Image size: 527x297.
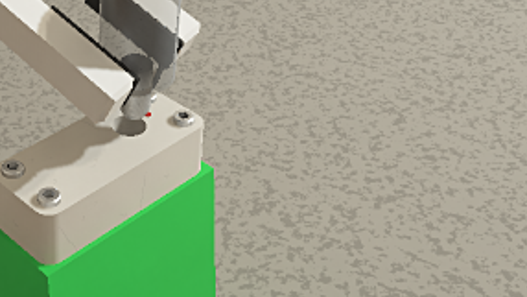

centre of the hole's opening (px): (129,125)
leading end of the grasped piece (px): (134,112)
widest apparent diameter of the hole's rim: 35 px
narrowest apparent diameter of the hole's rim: 21 px
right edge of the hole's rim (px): (146,126)
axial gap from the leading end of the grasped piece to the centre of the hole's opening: 6.2 mm
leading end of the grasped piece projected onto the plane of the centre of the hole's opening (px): (133,130)

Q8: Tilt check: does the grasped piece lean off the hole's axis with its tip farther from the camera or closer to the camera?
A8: farther

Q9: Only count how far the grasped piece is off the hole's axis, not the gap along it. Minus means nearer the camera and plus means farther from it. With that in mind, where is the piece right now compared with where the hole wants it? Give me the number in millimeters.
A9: -2.2 mm

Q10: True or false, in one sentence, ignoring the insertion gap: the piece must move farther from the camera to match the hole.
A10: True, it must move farther from the camera.

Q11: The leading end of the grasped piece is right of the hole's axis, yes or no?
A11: yes
